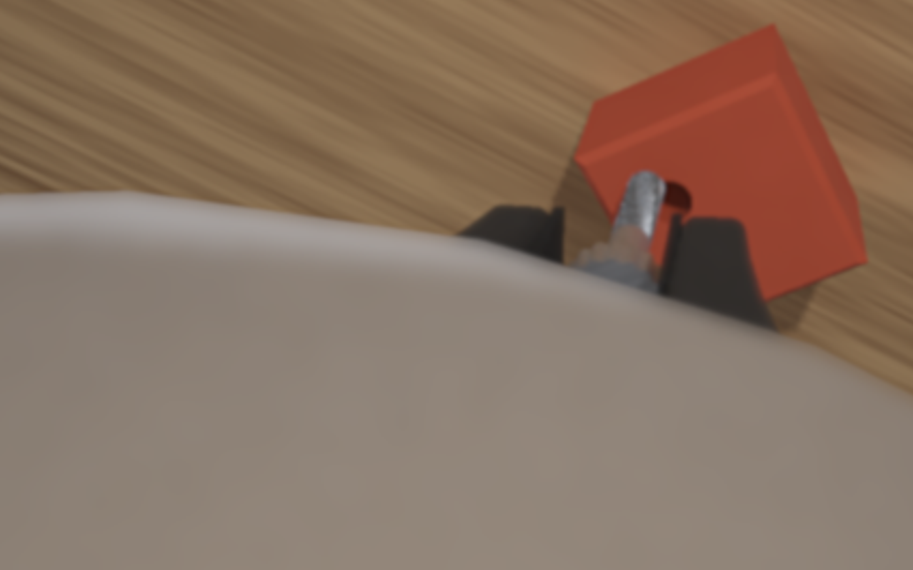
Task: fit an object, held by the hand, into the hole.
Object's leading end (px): (646, 186)
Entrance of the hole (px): (668, 202)
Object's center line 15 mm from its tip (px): (632, 234)
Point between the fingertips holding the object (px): (615, 284)
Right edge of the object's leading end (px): (663, 190)
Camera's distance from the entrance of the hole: 15.9 cm
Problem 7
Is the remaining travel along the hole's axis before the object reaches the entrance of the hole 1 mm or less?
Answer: Yes
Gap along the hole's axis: 0.0003 m
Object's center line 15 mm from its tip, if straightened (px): (635, 241)
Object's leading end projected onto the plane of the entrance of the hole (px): (646, 185)
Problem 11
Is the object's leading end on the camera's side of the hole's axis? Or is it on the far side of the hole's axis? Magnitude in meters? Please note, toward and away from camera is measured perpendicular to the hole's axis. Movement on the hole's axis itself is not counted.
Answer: Camera's side, 0.0018 m
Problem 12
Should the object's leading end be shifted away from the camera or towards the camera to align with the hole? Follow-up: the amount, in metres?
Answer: Away, 0.0018 m
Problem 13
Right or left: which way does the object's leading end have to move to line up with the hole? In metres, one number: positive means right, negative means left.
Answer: 0.0034
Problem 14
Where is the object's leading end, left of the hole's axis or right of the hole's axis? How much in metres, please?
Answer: Left, 0.0034 m
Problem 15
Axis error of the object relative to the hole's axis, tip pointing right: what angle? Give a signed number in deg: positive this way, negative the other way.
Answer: 2
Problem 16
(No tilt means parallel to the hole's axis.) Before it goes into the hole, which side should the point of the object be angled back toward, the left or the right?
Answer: It should be angled back toward the left.
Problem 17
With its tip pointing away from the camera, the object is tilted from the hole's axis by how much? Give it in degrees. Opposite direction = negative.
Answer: 3
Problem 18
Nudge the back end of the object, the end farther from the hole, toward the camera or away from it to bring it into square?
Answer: Away from it
